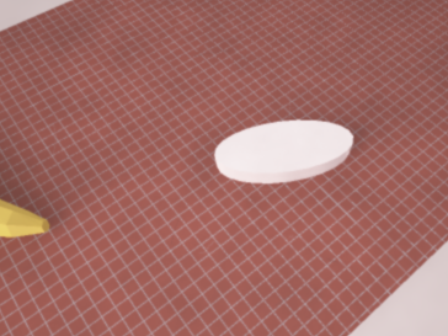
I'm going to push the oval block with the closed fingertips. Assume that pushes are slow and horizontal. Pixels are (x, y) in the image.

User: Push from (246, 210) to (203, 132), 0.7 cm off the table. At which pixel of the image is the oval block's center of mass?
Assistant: (284, 151)

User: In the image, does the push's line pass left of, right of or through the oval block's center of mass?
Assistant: Left of it

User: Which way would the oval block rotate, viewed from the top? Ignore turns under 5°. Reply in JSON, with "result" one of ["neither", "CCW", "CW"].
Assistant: {"result": "CW"}
